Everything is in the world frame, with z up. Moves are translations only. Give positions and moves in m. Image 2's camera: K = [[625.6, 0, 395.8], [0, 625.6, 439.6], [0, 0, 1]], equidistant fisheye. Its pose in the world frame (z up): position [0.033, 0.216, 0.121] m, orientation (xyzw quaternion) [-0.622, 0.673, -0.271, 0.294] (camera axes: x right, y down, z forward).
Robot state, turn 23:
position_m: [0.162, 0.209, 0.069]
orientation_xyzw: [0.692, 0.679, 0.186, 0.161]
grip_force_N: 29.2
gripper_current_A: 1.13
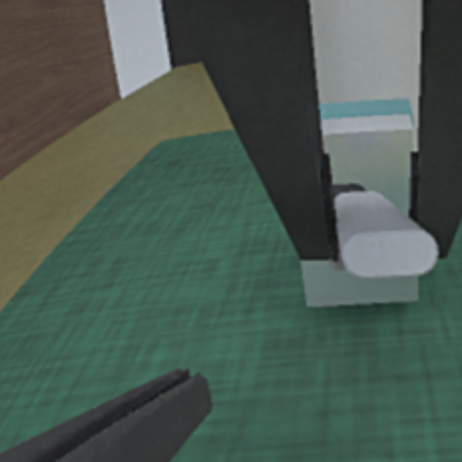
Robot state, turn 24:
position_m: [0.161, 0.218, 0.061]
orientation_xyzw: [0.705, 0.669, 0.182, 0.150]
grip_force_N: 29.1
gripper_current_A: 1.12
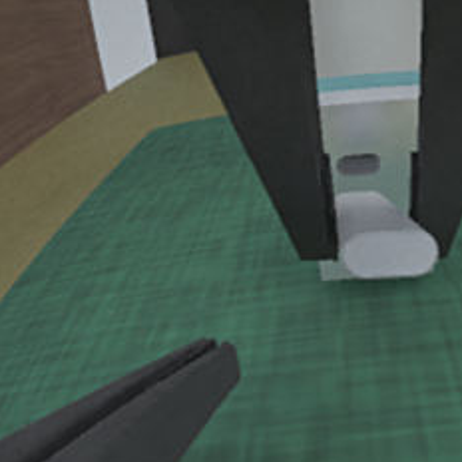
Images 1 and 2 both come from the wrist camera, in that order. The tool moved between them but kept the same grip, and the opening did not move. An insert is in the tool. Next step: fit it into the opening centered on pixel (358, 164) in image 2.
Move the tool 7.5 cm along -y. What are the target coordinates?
[0.161, 0.143, 0.061]
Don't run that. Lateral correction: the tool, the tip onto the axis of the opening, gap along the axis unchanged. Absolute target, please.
[0.161, 0.218, 0.061]
